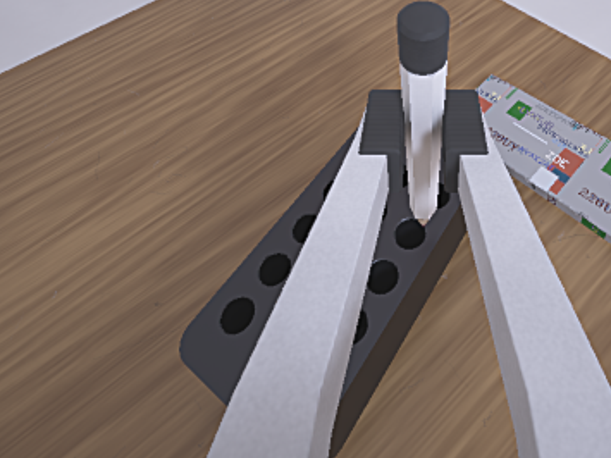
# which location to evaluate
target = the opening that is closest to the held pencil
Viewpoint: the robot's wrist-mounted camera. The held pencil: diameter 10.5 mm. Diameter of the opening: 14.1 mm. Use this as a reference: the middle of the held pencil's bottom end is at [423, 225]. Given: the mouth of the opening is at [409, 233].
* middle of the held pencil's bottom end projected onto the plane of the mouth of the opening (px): [425, 232]
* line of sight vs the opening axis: 25 degrees
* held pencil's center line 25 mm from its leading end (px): [423, 205]

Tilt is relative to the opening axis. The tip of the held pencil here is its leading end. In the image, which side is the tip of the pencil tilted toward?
Left

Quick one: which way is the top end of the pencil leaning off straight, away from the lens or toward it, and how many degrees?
Toward the lens, 10°

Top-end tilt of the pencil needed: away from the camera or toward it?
The top end needs tilting 10° away from the camera.
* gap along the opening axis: 7 mm
